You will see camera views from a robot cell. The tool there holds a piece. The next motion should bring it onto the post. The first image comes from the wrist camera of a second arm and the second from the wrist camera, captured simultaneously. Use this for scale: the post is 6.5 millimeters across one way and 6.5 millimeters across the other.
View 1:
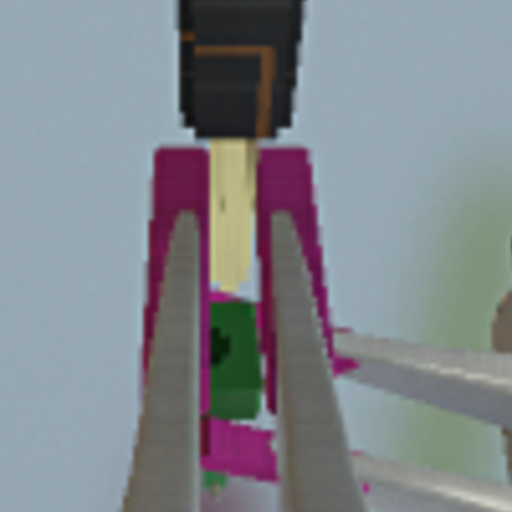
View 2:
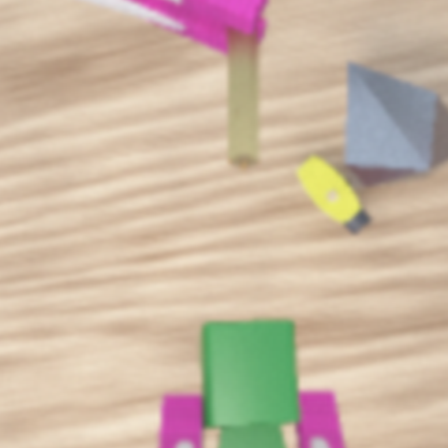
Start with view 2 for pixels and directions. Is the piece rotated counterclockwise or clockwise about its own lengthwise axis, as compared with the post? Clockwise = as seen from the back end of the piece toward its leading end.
clockwise
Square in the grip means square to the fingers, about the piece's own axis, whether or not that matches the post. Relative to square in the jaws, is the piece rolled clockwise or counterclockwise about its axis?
clockwise
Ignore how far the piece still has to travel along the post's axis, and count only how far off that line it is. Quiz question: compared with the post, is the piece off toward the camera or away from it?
Away from it
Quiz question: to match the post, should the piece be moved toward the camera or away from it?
Toward it
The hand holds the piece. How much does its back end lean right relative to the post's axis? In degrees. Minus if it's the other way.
2
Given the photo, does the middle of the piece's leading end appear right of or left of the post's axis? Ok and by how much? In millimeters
0.2 mm left
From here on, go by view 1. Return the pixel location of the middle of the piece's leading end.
[212, 346]
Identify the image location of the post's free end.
[228, 275]
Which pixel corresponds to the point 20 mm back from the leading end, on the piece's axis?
[212, 378]
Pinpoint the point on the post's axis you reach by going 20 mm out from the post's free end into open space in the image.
[226, 320]
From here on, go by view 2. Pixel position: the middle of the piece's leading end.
[244, 326]
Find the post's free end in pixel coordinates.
[244, 166]
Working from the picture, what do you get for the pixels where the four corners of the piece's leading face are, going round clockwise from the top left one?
[203, 321], [295, 318], [282, 330], [198, 333]
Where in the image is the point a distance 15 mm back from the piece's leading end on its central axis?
[248, 402]
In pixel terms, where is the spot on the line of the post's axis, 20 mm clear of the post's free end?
[245, 263]
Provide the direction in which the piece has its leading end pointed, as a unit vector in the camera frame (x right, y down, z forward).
[-0.05, -0.98, 0.17]
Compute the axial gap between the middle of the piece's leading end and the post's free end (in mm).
32.3
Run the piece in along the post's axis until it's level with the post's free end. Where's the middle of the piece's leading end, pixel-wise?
[243, 170]
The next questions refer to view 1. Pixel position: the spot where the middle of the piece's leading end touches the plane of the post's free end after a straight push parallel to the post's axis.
[213, 276]
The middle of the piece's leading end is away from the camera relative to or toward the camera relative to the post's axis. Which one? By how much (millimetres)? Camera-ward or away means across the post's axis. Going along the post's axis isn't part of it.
0.3 mm toward
